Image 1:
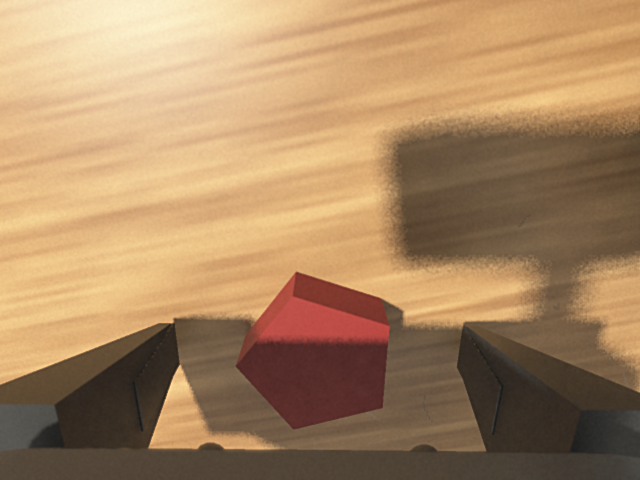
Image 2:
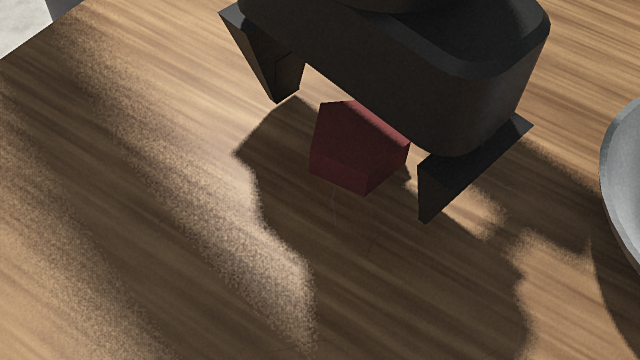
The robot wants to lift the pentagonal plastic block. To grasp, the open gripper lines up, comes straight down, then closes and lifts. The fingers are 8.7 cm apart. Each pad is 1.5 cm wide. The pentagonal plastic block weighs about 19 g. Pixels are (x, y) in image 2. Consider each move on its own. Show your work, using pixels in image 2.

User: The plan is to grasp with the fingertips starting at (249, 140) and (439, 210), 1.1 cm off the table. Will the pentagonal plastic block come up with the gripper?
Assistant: Way in: clear.
The fingers overlap it by 0.5 cm from their tips.
Width at the pads: 3.1 cm
Once gripped, the pads press on it about 20° from head-on.
Weight: about 19 g
Center of mass: (356, 144), 1.7 cm horizontally from the middle of where it's gripped
The pads can hold that.
Answer: Yes.

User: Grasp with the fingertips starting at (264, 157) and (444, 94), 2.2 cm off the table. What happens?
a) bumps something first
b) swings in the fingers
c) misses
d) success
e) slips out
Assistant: Way in: clear.
Between the pads: nothing. They close 0.6 cm short of it.
Answer: c

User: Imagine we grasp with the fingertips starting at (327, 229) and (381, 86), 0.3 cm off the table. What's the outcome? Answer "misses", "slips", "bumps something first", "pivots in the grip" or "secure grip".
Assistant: Way in: clear.
The fingers overlap it by 1.3 cm from their tips.
Width at the pads: 4.3 cm
Once gripped, the pads press on it head-on.
Weight: about 19 g
Center of mass: (356, 144), 0.2 cm horizontally from the middle of where it's gripped
The pads can hold that.
Answer: secure grip
